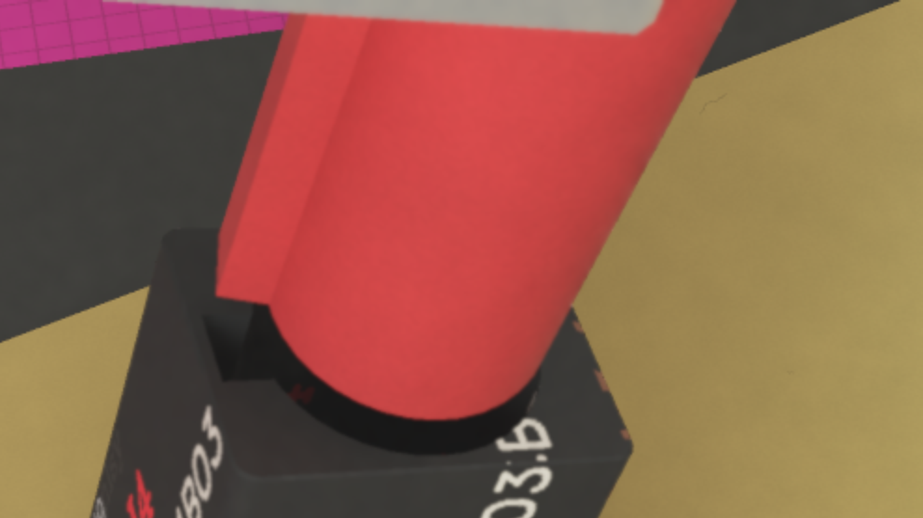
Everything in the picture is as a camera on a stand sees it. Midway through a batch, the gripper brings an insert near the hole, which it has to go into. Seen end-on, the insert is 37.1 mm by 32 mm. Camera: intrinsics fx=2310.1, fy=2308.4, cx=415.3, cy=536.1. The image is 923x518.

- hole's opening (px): (398, 341)
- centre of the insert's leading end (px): (409, 296)
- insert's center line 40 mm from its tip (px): (520, 44)
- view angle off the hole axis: 46°
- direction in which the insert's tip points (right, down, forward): [-0.26, 0.51, 0.82]
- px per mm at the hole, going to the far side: 6.2
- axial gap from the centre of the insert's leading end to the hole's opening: 8.4 mm
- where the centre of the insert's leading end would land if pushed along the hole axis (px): (389, 348)

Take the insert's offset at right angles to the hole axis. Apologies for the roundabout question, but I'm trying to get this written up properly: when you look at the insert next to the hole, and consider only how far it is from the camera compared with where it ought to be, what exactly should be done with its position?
Move it farther from the camera

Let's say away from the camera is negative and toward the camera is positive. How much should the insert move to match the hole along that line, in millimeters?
-1.6 mm

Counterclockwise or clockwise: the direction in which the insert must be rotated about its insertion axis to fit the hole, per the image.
counterclockwise

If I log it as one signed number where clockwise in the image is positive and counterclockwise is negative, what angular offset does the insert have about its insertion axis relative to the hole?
15°

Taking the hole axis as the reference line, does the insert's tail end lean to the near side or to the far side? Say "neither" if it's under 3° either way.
near side

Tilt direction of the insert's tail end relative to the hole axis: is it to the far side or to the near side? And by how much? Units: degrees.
near side, 7°
